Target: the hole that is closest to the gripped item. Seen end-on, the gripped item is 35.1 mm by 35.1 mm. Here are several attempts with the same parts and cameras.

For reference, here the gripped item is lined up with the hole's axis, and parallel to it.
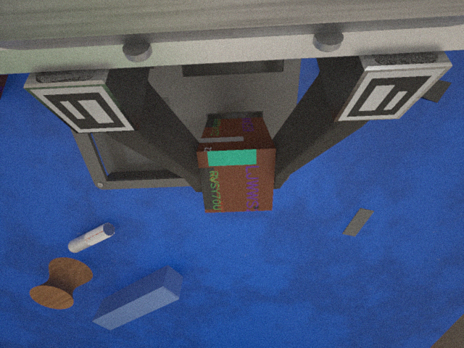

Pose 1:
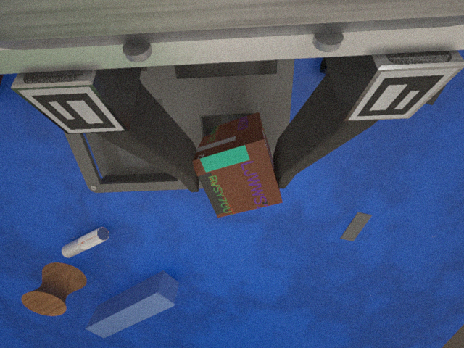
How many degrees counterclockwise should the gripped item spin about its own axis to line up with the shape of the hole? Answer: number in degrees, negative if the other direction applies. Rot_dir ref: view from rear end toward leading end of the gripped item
-17
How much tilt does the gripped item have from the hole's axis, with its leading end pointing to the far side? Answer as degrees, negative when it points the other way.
0
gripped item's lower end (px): (241, 145)
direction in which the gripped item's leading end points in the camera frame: [0.06, -0.49, 0.87]

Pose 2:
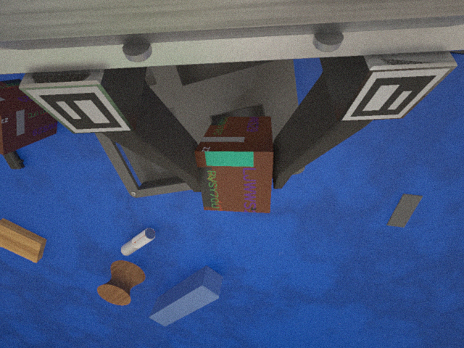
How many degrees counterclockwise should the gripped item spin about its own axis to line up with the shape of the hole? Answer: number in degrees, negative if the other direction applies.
12
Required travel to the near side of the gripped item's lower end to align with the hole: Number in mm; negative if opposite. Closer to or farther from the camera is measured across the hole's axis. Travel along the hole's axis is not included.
-1
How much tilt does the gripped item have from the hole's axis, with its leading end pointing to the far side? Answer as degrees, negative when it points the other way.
-2
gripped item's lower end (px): (243, 142)
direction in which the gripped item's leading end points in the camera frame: [0.13, -0.53, 0.84]

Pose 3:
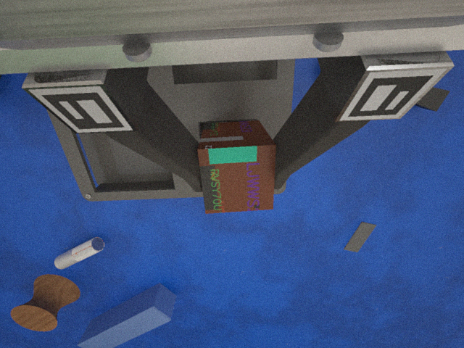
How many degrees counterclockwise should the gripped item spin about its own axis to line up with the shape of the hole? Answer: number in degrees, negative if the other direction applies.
0
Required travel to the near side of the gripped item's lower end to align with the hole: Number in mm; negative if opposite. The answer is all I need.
-1
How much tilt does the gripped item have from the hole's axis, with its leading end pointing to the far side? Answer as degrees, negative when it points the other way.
0
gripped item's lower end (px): (233, 147)
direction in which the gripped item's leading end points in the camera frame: [-0.04, -0.44, 0.90]

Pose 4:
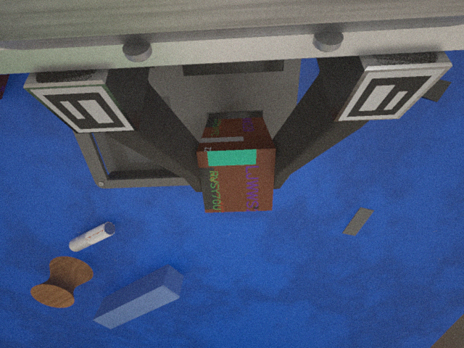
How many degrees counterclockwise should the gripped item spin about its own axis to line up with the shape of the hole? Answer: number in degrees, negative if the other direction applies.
0
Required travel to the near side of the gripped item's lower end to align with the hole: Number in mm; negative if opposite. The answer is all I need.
0
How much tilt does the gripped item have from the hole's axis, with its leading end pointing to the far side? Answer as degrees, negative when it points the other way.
0
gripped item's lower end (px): (236, 144)
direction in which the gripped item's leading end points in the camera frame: [0.00, -0.51, 0.86]

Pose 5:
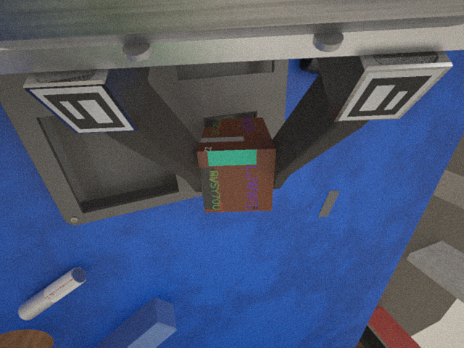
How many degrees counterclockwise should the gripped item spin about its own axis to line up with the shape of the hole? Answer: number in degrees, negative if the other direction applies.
1
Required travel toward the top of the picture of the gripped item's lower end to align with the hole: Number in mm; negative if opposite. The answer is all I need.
0
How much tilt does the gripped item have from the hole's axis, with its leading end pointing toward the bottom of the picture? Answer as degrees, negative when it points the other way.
-2
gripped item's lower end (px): (235, 144)
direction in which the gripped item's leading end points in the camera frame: [0.00, -0.51, 0.86]

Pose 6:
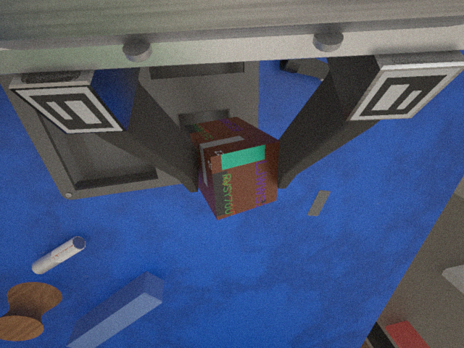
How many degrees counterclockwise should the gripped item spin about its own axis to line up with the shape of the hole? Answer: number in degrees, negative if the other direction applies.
0
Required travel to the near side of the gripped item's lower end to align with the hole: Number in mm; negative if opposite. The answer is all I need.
0
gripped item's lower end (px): (213, 147)
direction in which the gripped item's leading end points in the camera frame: [-0.41, -0.45, 0.80]

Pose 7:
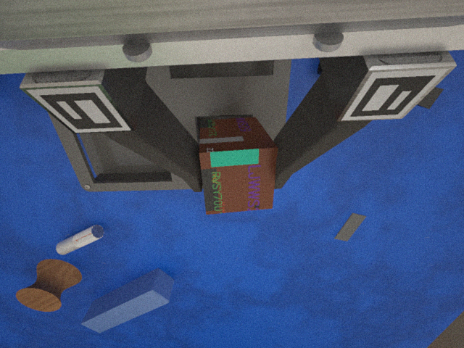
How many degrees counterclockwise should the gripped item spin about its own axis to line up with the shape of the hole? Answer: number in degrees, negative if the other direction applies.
0
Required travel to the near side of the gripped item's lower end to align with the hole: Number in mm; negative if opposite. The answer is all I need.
-1
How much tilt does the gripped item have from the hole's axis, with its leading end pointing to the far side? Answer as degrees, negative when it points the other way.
0
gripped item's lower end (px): (229, 144)
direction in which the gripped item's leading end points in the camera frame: [-0.11, -0.50, 0.86]
